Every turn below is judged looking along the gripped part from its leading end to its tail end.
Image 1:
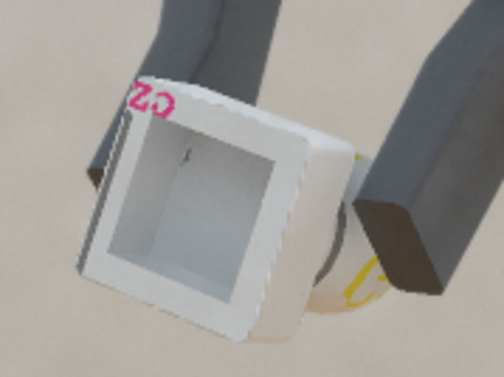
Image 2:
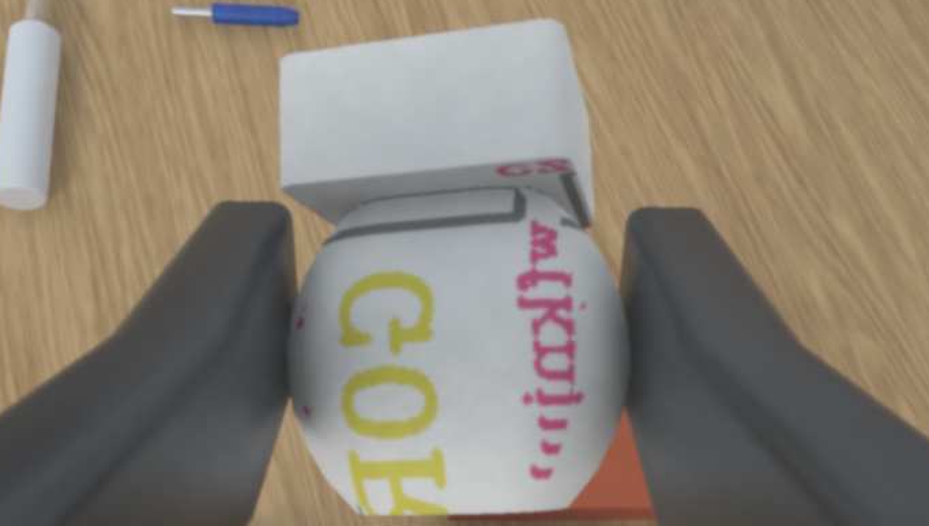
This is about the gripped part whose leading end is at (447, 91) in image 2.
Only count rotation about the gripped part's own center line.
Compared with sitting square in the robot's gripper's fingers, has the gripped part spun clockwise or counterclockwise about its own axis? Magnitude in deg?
clockwise, 13 degrees
